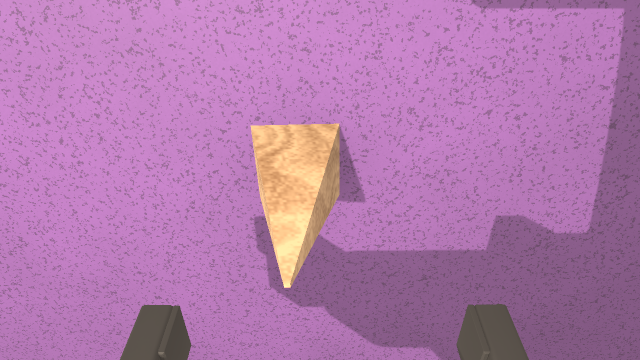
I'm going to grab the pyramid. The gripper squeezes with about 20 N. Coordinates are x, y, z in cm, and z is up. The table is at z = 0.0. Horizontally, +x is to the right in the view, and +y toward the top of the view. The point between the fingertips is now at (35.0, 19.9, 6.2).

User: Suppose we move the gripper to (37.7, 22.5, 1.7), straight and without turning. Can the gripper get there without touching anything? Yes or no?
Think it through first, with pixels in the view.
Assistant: Path of the gripper's tip: (323, 325) to (402, 165)
Height above the table: 6.2 cm to 1.7 cm
After 4.5 cm, a finger hits the pyramid at (263, 185).
Answer: No

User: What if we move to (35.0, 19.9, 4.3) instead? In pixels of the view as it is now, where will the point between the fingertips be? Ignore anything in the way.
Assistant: (323, 275)
